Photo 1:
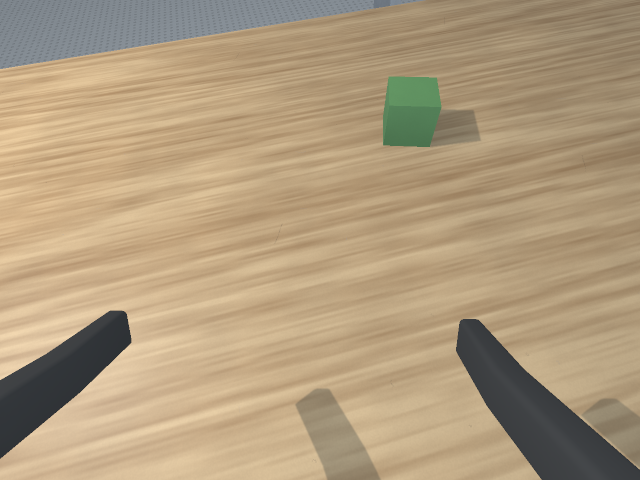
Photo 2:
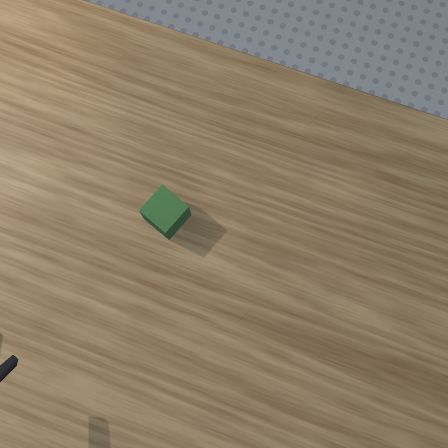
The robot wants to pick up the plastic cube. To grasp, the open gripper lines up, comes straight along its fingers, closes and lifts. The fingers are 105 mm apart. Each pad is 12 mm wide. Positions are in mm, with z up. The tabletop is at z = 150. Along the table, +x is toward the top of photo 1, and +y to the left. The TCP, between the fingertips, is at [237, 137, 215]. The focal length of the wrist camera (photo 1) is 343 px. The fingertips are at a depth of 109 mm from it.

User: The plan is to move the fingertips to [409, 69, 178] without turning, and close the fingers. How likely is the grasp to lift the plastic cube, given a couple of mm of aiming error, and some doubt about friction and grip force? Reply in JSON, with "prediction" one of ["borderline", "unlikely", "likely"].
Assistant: {"prediction": "likely"}
